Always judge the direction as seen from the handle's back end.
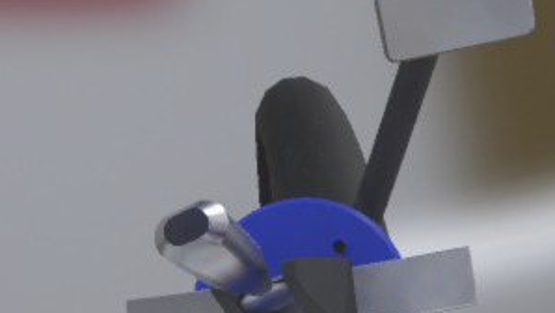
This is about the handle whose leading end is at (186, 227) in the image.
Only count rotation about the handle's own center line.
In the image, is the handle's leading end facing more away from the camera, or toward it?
Toward

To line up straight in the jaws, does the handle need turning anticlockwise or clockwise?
Anticlockwise
